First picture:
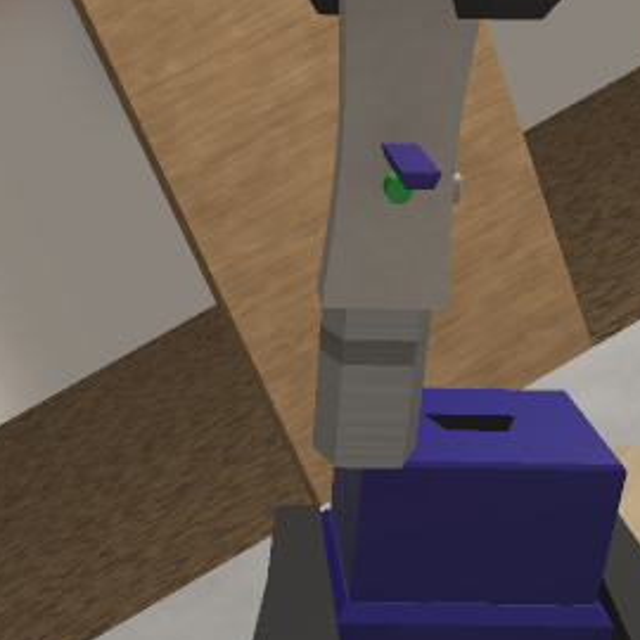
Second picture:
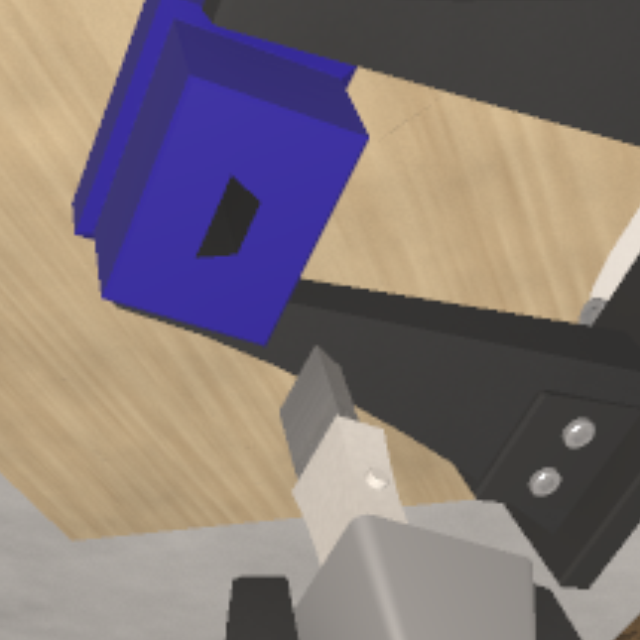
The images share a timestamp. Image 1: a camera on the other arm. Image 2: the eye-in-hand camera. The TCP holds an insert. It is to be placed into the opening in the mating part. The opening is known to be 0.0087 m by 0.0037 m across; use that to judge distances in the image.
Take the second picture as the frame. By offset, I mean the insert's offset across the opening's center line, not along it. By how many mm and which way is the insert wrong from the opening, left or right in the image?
3.0 mm right
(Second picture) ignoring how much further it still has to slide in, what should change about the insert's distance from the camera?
make it closer
